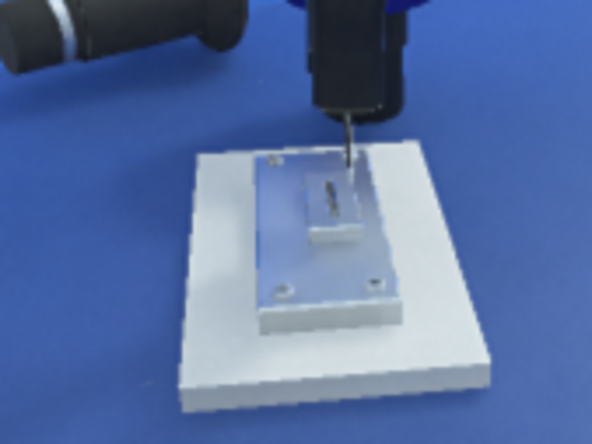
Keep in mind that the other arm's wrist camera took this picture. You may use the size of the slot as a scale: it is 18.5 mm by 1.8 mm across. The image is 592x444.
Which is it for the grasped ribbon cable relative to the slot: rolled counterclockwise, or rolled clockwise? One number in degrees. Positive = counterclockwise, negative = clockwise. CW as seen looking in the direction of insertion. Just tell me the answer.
-5
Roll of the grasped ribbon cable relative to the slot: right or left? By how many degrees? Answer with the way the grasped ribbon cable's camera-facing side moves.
left, 5 deg
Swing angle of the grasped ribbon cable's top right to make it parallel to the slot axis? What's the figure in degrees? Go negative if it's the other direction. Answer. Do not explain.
4
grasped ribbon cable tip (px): [351, 169]
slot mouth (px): [331, 198]
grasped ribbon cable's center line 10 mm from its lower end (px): [347, 130]
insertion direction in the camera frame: [0.00, 0.84, 0.54]
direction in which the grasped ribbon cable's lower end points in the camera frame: [0.08, 0.88, 0.48]
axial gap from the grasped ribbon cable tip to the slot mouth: 0.78 cm
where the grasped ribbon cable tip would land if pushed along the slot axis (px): [352, 197]
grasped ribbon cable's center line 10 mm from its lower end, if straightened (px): [350, 131]
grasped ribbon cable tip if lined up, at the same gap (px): [330, 170]
